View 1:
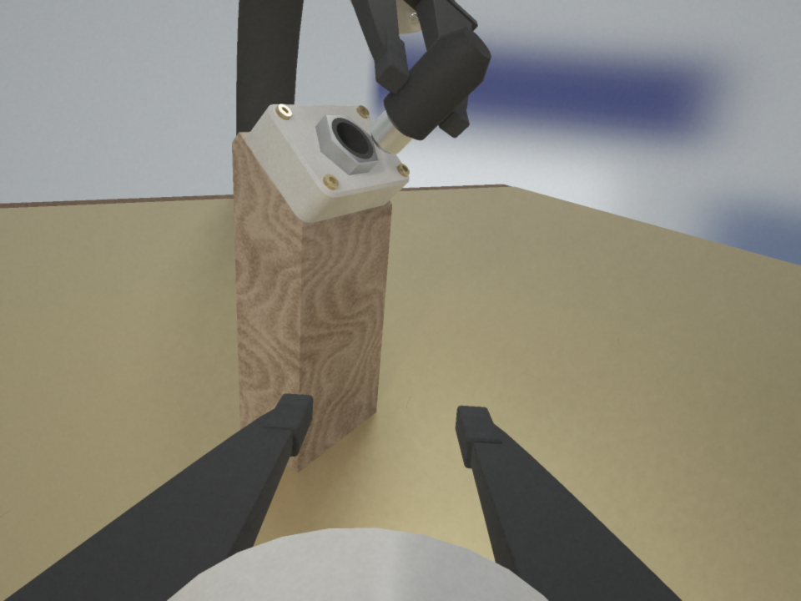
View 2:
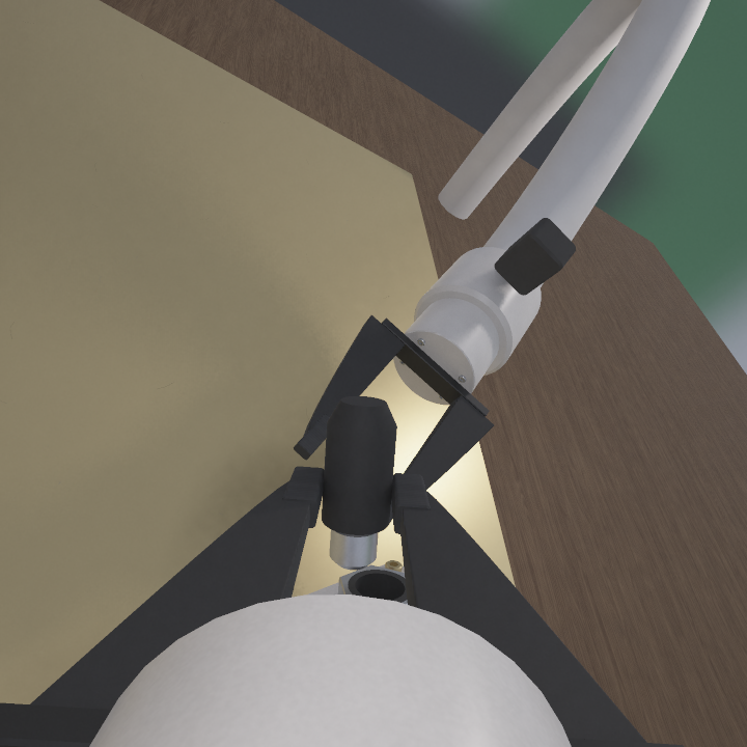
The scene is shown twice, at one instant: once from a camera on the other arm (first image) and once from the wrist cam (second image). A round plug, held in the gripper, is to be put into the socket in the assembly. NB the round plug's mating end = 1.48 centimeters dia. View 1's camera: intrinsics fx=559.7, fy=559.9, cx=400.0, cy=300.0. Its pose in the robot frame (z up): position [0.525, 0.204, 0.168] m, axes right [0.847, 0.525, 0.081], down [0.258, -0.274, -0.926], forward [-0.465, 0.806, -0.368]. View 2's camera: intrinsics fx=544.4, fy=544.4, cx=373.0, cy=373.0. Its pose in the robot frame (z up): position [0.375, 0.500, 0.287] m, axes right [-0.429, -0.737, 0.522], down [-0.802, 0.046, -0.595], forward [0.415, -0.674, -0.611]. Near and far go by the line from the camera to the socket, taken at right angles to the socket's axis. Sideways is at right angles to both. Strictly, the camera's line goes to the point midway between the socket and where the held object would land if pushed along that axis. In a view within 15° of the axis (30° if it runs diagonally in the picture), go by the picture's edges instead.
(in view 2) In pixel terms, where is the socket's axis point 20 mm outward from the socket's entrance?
(385, 526)
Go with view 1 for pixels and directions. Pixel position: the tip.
(381, 142)
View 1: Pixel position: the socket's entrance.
(352, 138)
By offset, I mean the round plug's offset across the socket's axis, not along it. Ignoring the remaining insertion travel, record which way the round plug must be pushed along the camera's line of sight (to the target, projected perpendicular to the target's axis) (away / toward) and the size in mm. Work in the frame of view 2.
Toward, 1.9 mm
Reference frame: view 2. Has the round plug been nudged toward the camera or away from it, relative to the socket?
Away from it
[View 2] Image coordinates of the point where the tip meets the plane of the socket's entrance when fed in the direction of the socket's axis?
(350, 580)
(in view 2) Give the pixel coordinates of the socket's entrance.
(380, 586)
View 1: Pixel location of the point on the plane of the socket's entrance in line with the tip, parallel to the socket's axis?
(371, 153)
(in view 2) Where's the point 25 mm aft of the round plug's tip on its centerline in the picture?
(357, 485)
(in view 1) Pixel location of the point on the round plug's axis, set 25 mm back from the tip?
(424, 97)
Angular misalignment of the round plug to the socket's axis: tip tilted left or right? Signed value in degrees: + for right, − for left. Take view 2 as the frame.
0.6
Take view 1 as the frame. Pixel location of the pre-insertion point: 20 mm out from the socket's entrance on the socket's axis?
(384, 102)
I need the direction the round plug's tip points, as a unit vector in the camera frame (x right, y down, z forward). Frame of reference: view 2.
[-0.07, 0.98, 0.17]
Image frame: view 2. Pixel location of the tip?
(352, 561)
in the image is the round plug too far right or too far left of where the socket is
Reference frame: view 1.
too far right
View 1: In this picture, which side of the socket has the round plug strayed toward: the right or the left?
It has strayed toward the right.
